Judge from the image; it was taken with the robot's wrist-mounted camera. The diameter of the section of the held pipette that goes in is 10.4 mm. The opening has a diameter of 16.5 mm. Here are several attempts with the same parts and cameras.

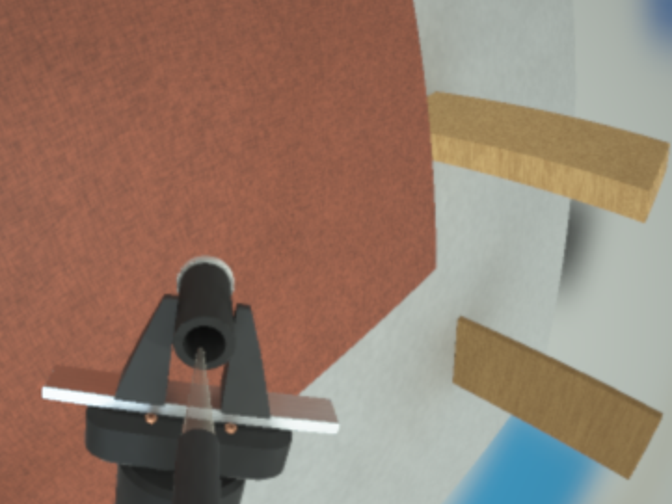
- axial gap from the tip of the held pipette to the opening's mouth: 4 mm

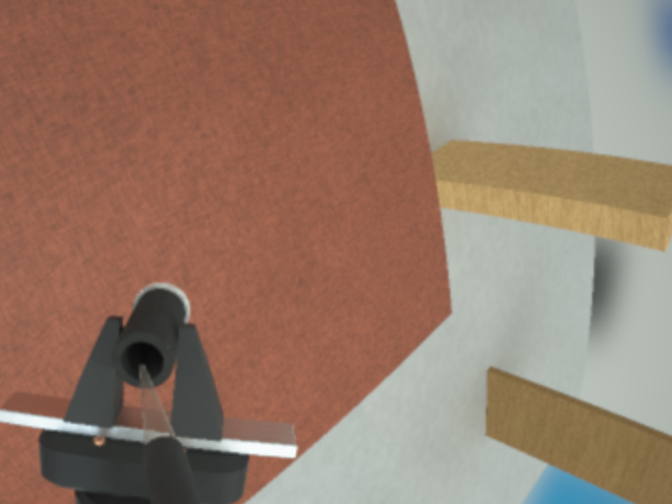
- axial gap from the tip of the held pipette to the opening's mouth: 0 mm

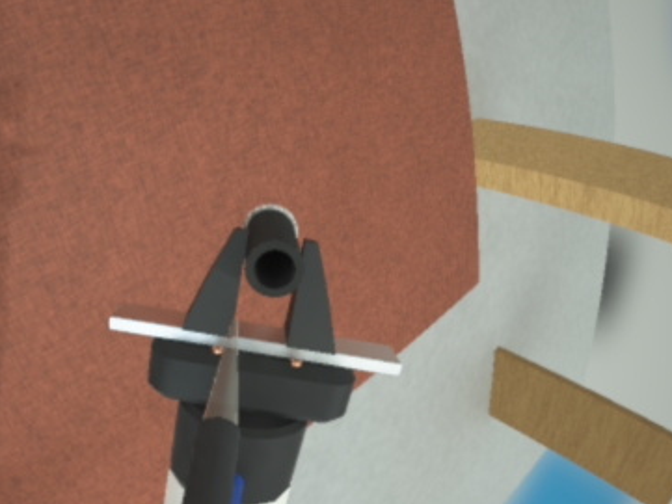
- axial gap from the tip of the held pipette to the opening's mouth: 24 mm

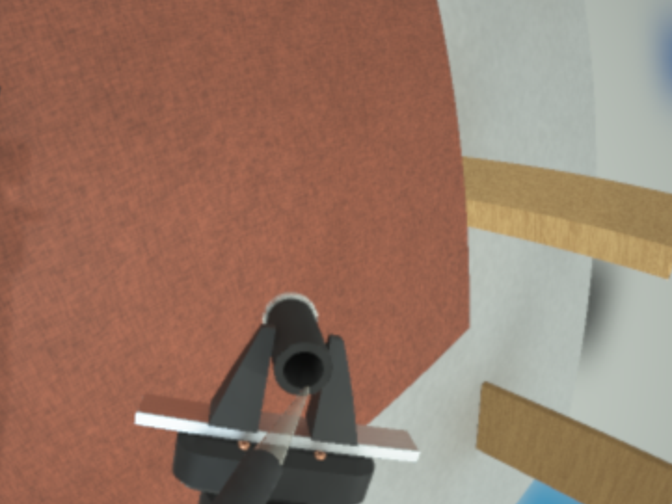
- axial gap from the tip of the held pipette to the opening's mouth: 14 mm

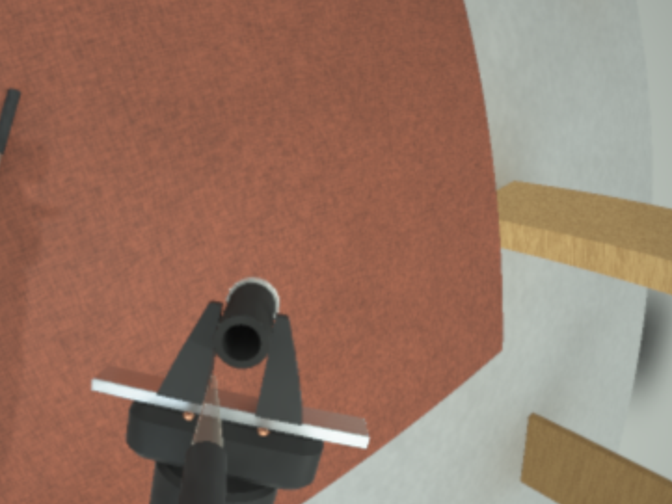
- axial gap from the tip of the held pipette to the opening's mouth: 20 mm

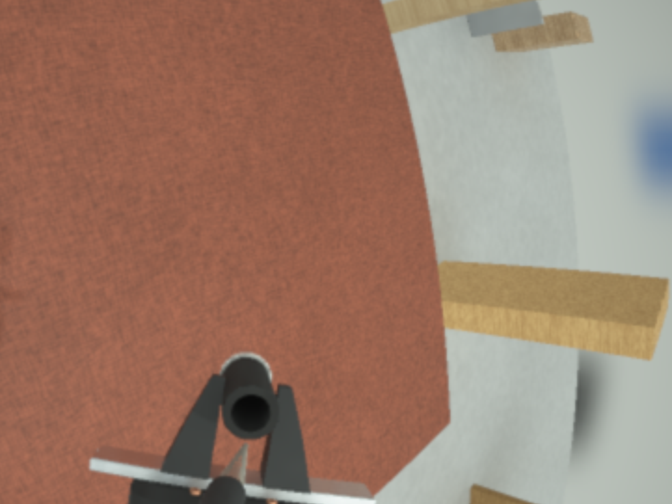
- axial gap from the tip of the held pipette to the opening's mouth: 9 mm

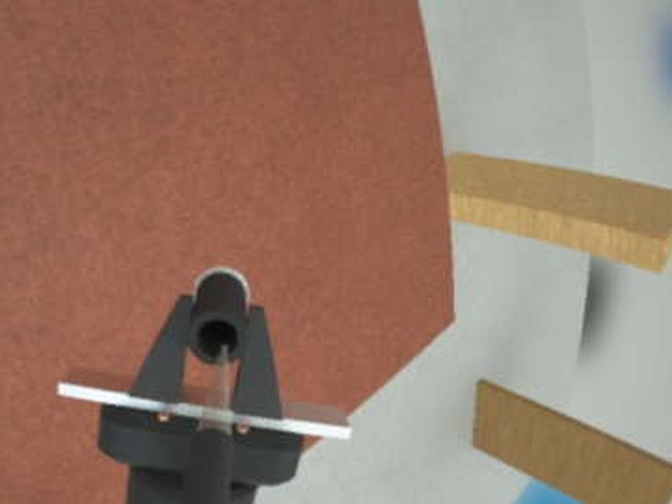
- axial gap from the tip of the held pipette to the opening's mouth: 11 mm
